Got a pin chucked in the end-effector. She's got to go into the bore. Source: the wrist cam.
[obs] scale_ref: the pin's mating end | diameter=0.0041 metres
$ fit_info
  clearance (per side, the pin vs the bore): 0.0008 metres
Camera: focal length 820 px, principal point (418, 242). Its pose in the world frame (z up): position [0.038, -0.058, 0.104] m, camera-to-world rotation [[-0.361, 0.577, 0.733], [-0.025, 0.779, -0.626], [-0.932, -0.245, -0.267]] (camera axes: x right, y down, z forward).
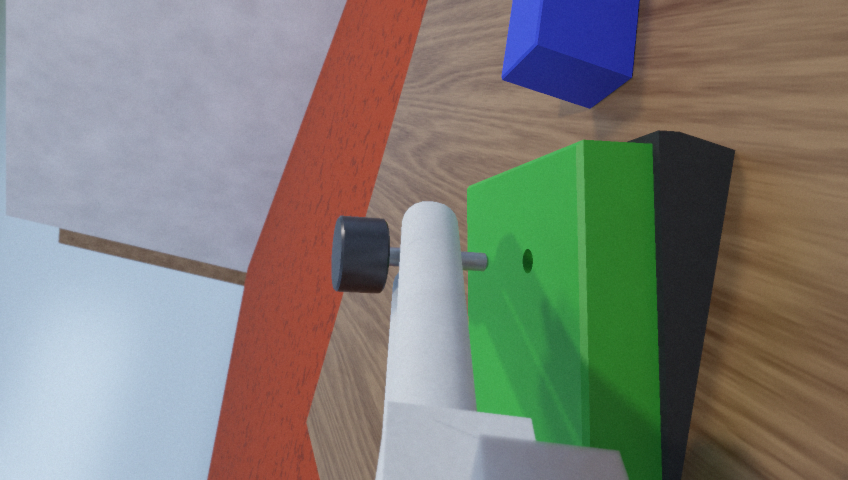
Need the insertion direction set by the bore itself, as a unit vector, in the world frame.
[-0.12, -0.19, -0.97]
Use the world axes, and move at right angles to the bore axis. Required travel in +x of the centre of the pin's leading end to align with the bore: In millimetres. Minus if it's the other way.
+3.3
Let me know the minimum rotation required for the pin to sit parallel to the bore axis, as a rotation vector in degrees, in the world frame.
[-4, -2, 1]
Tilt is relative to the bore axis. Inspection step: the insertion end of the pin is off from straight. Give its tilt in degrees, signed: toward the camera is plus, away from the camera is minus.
4°
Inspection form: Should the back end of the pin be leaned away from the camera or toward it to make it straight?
The back end should be leaned 4° toward the camera.
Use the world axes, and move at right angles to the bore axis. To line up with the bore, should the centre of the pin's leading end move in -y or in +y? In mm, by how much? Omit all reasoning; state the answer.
2.7 mm -y
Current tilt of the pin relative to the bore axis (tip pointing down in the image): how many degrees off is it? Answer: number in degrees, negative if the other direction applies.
+3
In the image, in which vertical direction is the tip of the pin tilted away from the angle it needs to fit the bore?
Down
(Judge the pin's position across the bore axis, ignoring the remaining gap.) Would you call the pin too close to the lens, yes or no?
Yes
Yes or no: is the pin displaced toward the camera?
Yes
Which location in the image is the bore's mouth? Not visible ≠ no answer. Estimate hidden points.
(527, 261)
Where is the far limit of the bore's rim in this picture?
(522, 261)
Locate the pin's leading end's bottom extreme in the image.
(486, 268)
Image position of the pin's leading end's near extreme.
(488, 262)
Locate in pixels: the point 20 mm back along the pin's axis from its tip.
(397, 257)
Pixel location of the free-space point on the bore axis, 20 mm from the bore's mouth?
(444, 260)
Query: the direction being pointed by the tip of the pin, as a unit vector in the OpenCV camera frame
[0.97, 0.06, 0.23]
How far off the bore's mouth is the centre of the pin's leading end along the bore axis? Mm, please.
11.7 mm
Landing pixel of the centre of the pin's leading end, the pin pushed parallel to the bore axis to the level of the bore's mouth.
(535, 262)
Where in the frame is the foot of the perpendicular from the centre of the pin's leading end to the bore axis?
(479, 260)
